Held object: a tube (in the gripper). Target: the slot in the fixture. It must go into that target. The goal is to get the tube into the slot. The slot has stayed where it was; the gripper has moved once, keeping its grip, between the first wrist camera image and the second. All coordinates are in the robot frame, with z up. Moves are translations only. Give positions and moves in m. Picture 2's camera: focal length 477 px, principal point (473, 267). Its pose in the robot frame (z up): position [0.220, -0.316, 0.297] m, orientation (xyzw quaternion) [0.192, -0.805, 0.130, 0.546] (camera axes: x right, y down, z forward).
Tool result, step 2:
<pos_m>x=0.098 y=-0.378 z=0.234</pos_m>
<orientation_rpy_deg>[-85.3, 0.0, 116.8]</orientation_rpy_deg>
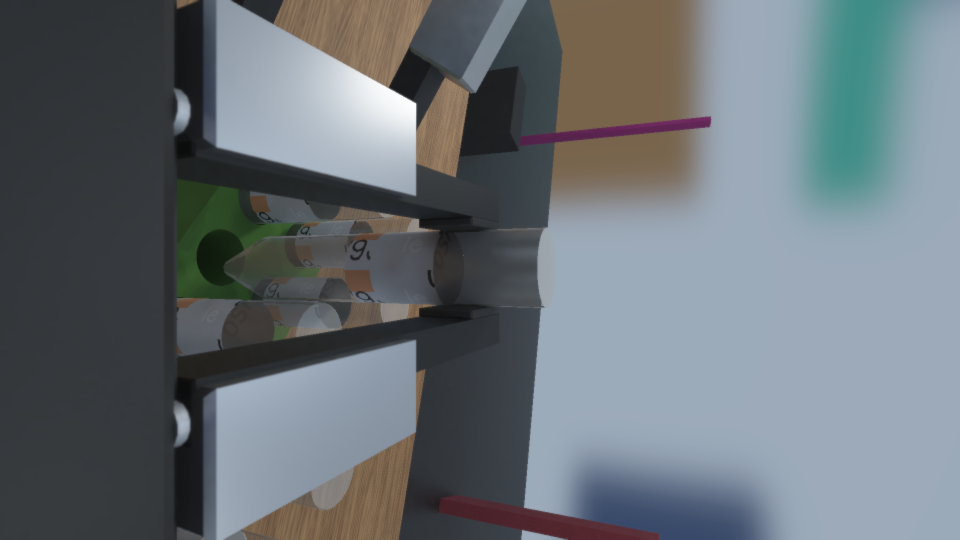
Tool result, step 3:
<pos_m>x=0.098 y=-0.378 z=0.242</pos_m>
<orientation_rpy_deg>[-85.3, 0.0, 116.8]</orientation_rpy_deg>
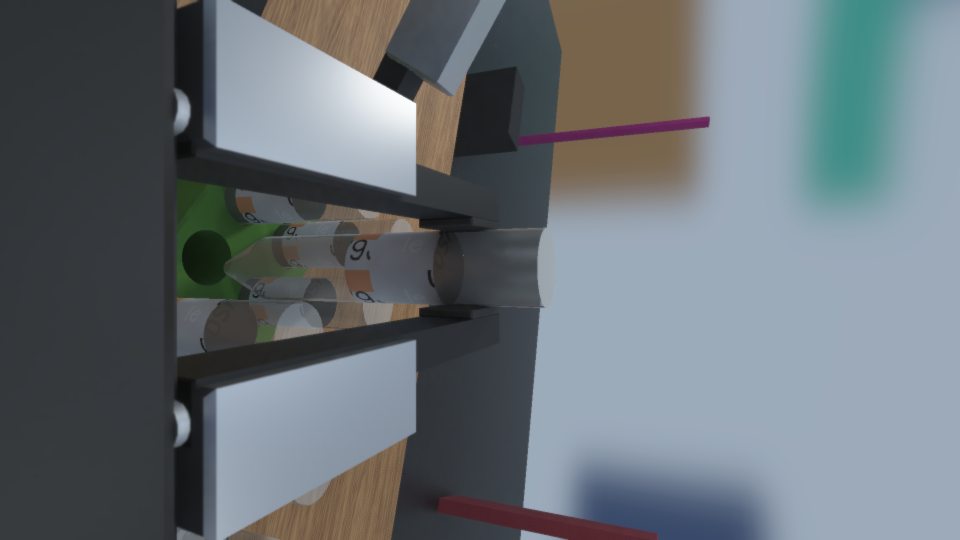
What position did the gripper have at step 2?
x=0.098 y=-0.378 z=0.234

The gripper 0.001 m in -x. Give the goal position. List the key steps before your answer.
Now at x=0.098 y=-0.378 z=0.242
Move by x=-0.001 y=0.000 z=0.000
x: 0.098 - 0.001 = 0.097
y: -0.378 + 0.000 = -0.378
z: 0.242 + 0.000 = 0.242
=> x=0.097 y=-0.378 z=0.242

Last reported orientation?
[-85.3, 0.0, 116.8]
